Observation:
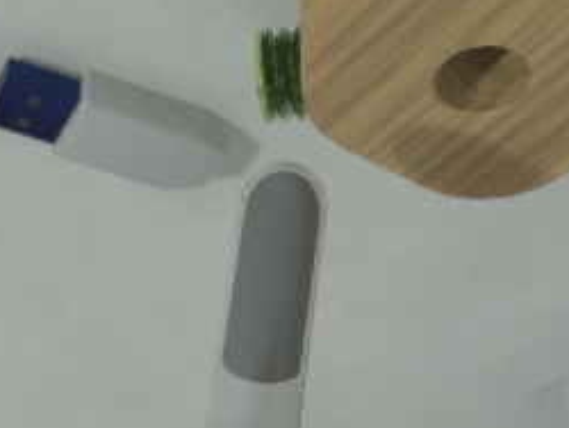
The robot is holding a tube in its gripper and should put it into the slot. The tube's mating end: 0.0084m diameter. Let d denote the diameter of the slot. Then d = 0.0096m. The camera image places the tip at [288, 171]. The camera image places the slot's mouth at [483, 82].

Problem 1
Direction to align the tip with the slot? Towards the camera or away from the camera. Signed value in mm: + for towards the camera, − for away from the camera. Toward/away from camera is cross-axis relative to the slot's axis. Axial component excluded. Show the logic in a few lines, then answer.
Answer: Tip at [288, 171], slot at [483, 82]
Gap along the axis ≈ 11.2 mm
Pushed straight in, it lands at [286, 82]
Its miss has a component of 16.0 px towards the camera
Scale that way ≈ 6.92 px/mm
Offset = 16.0 / 6.92 = 2.3 mm
So: -2.3
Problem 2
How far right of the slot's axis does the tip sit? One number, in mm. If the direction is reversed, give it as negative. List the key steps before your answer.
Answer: Tip at [288, 171], slot at [483, 82]
Gap along the axis ≈ 11.2 mm
Pushed straight in, it lands at [286, 82]
Its miss has a component of 196.0 px left
Scale that way ≈ 10.06 px/mm
Offset = 196.0 / 10.06 = 19.5 mm
So: -19.5
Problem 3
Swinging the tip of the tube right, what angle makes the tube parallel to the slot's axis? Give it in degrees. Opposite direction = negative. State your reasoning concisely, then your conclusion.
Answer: Tip at [288, 171]
20 mm back along its center line: [263, 349]
If it were straight, that would be at [292, 348]
The difference has a component of 29.7 px left
At about 11.01 px/mm, that's 29.7 / 11.01 = 2.7 mm
Its back end leans asin(2.7 / 20) = 8° that way, so its tip points right
So: -8
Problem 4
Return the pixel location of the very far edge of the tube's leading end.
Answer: [290, 184]
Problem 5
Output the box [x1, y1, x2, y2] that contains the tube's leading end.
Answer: [268, 159, 308, 184]
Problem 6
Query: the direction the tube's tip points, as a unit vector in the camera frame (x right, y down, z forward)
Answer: [0.11, -0.90, 0.43]
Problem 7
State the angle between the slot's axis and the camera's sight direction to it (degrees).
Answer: 49
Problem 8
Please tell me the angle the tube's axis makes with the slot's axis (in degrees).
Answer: 8
